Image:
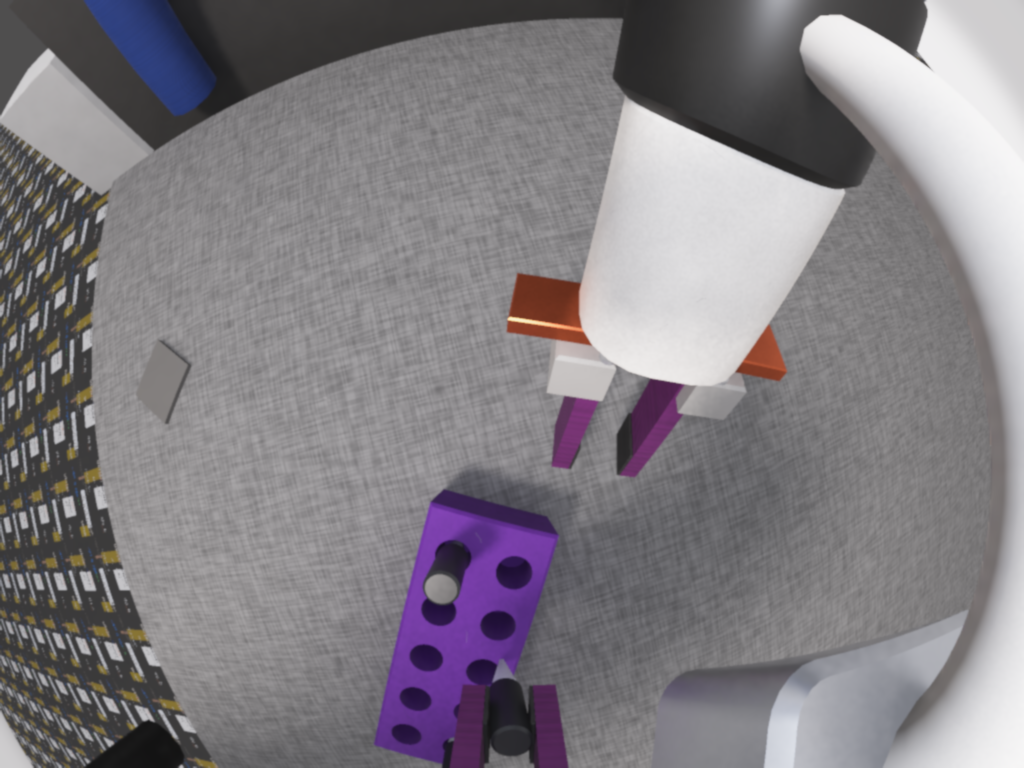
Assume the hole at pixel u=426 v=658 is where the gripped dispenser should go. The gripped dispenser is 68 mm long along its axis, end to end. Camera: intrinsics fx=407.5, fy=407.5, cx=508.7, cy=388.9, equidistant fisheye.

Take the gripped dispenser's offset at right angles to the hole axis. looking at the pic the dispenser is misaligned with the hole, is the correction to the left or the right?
to the left
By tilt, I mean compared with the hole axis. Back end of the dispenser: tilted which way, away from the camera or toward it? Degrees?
Toward the camera, 9°
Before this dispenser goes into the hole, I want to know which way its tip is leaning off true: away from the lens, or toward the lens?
Away from the lens
